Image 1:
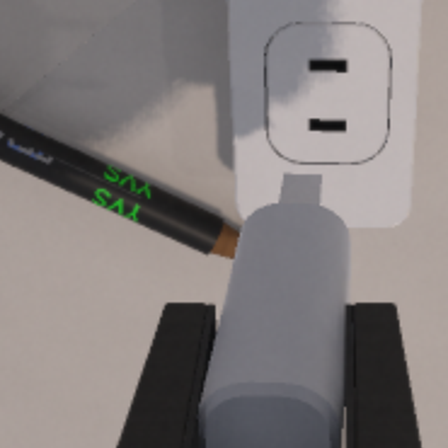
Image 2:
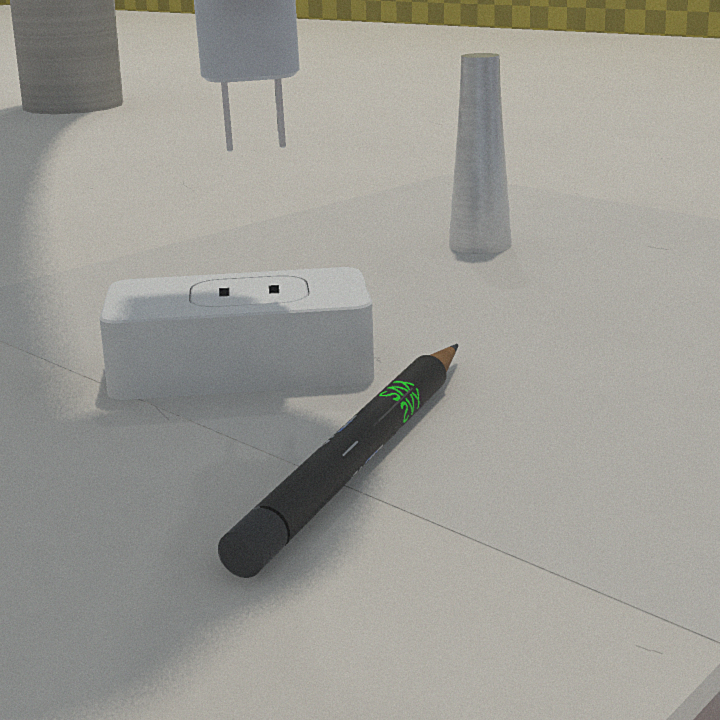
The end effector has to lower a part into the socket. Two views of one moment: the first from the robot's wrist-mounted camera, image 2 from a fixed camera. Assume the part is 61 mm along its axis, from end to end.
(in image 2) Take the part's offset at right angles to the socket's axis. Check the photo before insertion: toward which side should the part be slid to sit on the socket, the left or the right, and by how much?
The left, 3.9 mm
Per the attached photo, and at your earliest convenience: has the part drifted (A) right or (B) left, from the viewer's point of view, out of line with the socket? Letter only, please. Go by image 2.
A
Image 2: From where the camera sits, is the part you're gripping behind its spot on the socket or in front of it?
In front
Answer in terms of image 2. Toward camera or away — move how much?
3.6 mm away from the camera.
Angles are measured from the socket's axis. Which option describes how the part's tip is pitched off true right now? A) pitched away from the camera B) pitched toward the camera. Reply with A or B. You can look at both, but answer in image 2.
A
